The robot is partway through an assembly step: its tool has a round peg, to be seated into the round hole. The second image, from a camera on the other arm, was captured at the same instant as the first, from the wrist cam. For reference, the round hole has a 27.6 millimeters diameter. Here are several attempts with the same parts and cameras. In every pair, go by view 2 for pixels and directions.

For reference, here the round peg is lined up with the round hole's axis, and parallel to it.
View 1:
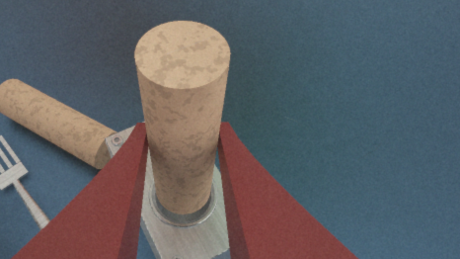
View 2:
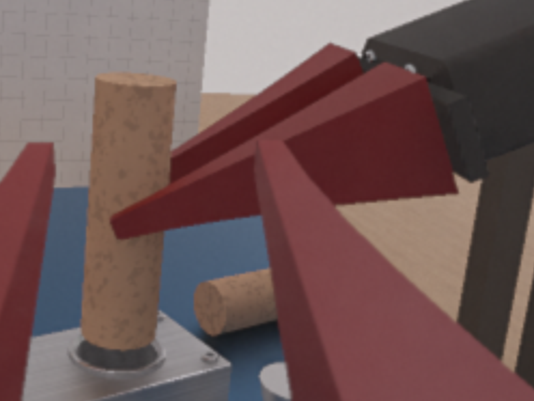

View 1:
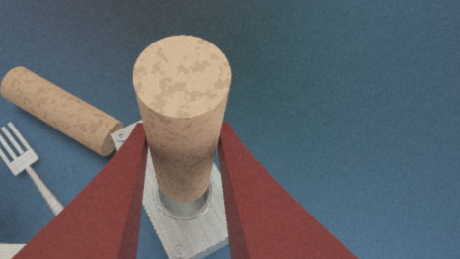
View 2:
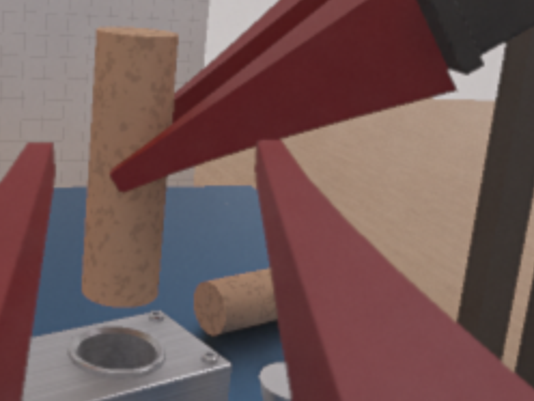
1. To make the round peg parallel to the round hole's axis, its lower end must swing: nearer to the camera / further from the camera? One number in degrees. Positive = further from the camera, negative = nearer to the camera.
0
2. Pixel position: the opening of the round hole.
(117, 347)
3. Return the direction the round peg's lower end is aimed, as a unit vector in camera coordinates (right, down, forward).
[-0.07, 0.97, 0.23]

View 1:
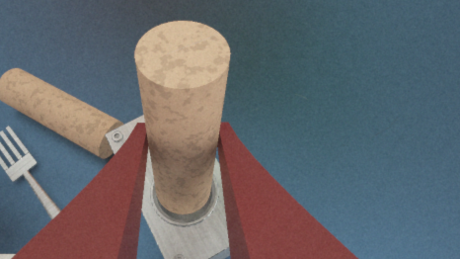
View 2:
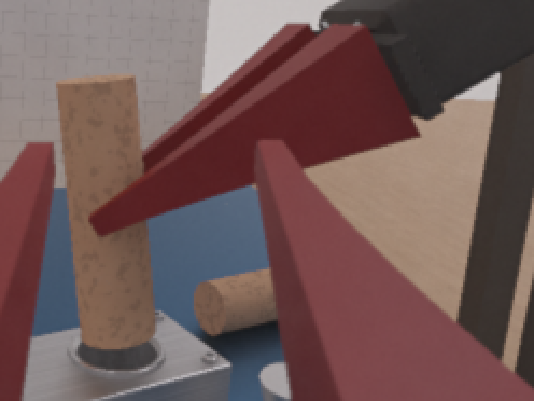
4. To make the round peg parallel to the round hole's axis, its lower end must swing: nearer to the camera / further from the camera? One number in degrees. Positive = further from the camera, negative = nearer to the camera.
4
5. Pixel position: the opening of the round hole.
(117, 347)
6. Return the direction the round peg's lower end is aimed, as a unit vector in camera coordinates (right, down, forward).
[0.08, 0.98, 0.16]
